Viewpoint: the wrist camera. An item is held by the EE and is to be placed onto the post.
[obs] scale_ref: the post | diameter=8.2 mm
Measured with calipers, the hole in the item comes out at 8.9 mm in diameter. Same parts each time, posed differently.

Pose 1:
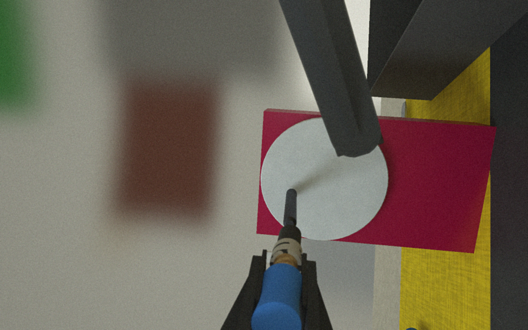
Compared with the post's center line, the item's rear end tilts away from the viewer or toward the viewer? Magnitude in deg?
0 degrees
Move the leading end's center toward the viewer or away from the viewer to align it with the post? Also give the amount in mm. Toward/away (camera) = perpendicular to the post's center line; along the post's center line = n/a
1.2 mm away
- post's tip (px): (289,224)
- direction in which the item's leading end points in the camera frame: [0.12, -0.21, 0.97]

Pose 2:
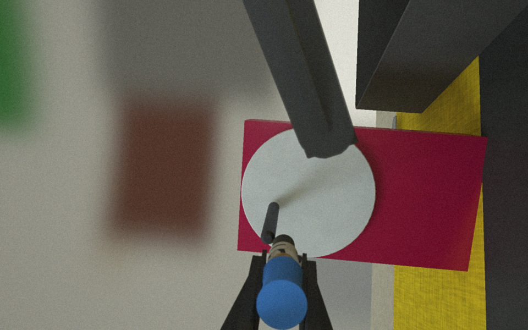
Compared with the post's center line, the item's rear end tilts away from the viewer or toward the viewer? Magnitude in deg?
6 degrees toward
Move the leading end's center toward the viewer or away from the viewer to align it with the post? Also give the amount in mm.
1.8 mm toward
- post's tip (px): (267,238)
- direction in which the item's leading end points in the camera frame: [0.05, -0.04, 1.00]

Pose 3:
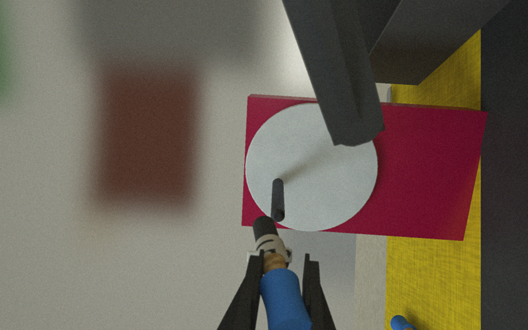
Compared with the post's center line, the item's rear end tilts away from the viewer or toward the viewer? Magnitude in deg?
6 degrees away
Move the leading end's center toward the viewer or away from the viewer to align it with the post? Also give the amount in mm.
1.9 mm toward
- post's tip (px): (277,216)
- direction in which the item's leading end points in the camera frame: [-0.13, -0.35, 0.93]

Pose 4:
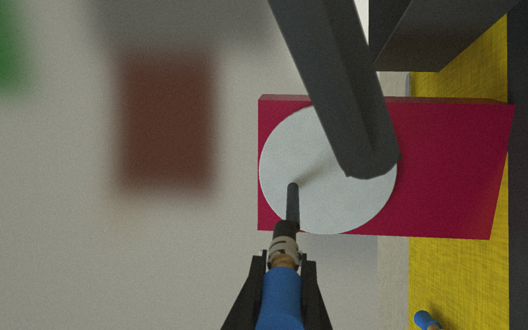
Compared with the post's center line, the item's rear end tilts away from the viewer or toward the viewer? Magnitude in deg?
0 degrees
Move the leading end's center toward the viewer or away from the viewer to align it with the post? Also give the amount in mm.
0.0 mm
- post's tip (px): (292,228)
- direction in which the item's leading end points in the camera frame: [0.07, -0.29, 0.96]

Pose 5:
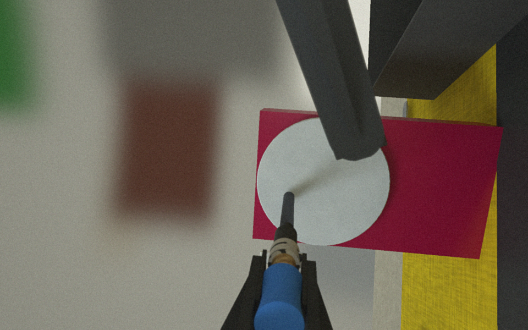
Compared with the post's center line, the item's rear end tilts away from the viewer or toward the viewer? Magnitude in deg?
0 degrees
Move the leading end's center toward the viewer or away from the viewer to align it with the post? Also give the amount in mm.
0.0 mm
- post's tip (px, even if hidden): (286,229)
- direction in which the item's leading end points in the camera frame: [0.08, -0.20, 0.98]

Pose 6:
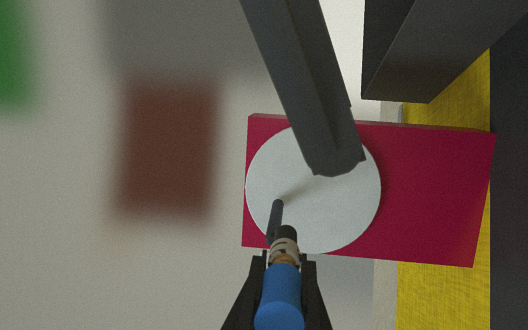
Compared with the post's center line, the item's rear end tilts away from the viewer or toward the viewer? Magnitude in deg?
0 degrees
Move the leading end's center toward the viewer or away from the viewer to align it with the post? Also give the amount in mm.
4.4 mm away
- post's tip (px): (272,240)
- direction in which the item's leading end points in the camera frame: [0.08, -0.20, 0.98]

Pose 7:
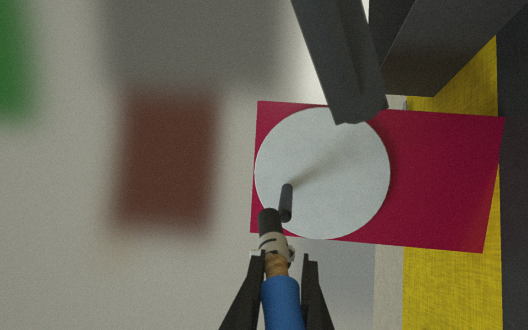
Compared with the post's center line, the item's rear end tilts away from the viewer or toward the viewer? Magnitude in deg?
18 degrees away
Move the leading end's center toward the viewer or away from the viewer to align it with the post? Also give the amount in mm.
0.2 mm away
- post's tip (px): (284,216)
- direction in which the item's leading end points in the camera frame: [-0.08, -0.49, 0.87]

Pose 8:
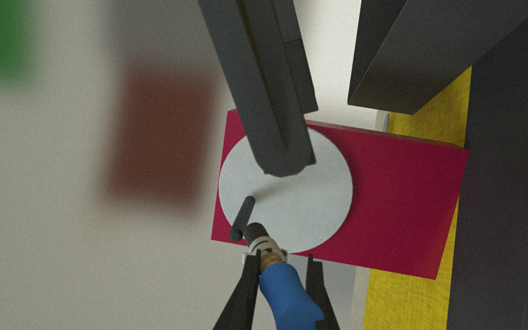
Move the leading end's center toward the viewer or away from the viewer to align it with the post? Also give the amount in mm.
6.6 mm away
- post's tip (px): (235,236)
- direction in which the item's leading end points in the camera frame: [-0.23, -0.23, 0.94]
